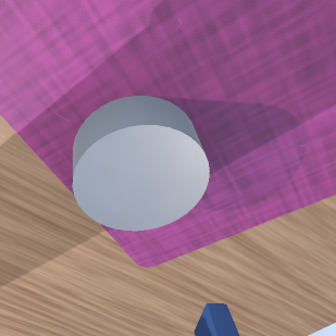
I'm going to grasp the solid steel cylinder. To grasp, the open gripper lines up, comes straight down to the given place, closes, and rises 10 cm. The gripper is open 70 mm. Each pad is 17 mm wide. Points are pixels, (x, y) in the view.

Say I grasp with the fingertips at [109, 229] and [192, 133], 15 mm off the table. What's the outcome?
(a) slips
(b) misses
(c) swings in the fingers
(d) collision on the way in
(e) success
d
